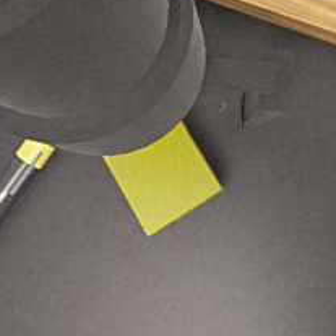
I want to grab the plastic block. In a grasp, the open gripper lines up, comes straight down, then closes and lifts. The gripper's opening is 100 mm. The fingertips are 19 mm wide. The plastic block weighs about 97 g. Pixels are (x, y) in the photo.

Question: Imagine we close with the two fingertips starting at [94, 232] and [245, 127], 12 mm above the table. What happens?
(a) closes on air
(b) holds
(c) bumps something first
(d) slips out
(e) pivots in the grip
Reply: b
